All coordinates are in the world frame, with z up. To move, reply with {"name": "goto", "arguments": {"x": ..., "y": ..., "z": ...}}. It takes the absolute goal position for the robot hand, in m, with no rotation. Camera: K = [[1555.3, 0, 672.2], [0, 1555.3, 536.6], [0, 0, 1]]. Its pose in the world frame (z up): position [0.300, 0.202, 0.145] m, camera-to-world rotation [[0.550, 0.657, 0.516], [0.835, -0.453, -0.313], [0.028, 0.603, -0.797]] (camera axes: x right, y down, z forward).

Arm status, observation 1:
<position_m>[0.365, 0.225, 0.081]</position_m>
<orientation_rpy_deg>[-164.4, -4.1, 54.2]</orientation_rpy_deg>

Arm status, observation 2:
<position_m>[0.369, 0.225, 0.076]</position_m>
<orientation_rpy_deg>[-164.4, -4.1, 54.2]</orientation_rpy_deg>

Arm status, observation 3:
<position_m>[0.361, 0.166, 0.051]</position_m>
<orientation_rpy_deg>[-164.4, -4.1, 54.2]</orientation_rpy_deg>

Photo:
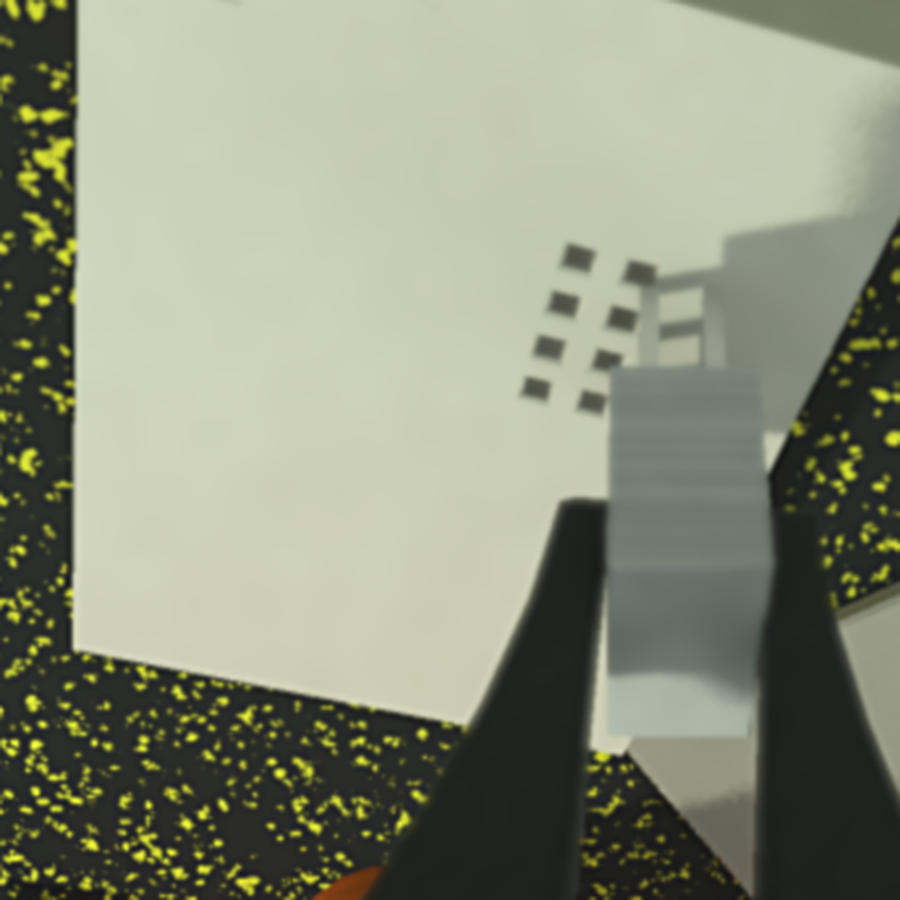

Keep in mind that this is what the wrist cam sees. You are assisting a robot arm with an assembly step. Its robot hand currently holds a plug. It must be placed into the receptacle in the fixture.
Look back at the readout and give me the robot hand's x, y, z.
[0.361, 0.166, 0.051]
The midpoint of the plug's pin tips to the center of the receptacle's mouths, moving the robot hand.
{"name": "goto", "arguments": {"x": 0.355, "y": 0.161, "z": 0.051}}
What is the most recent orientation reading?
[-164.4, -4.1, 54.2]
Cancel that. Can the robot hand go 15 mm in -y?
{"name": "goto", "arguments": {"x": 0.361, "y": 0.151, "z": 0.051}}
